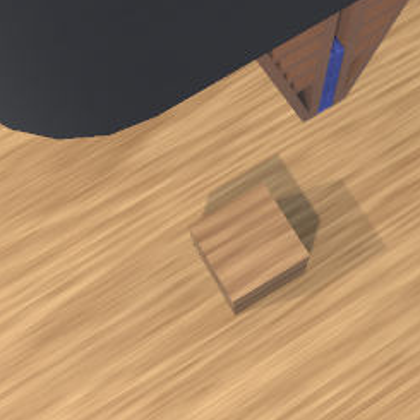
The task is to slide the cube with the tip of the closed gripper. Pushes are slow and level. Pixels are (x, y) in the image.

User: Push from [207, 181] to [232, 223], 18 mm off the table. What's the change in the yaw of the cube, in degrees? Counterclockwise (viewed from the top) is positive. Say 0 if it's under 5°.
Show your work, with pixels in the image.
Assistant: In the image, it goes mostly down.
The center of mass is at [248, 250].
The push's line passes through the center of mass.
Pushing down, through the center of mass, slides it with almost no turn.
Answer: 0
